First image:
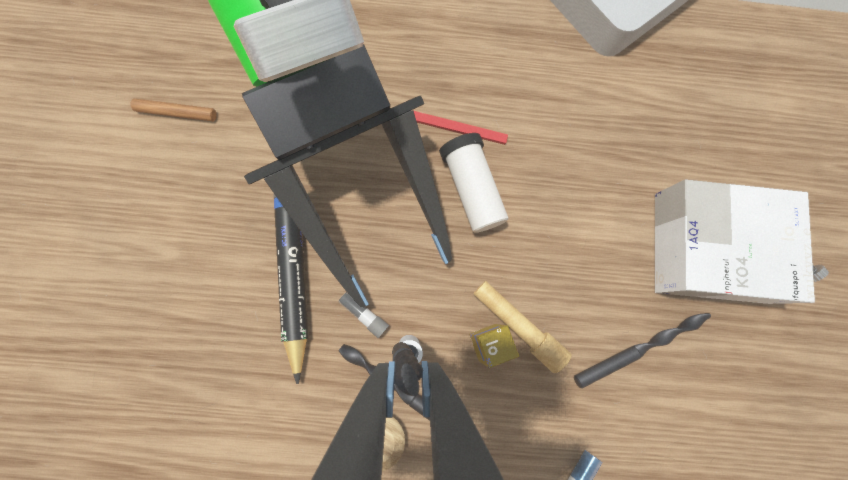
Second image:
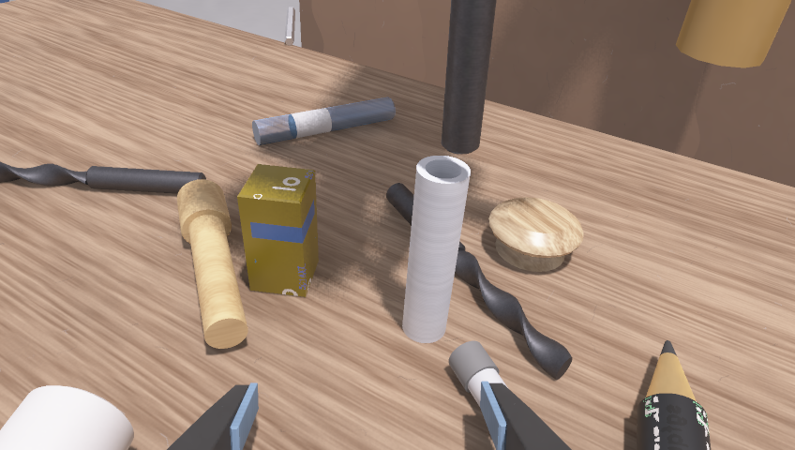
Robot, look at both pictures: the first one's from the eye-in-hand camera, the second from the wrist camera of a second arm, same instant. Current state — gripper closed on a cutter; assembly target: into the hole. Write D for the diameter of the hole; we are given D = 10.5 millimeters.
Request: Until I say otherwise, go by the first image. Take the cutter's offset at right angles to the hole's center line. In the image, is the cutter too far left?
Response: Yes
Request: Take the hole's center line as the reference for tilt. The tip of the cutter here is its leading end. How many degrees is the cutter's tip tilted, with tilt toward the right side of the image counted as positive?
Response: -2°
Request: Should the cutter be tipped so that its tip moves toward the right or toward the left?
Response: Its tip should move toward the right.
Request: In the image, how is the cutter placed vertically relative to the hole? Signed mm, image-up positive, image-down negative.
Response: +2.2 mm
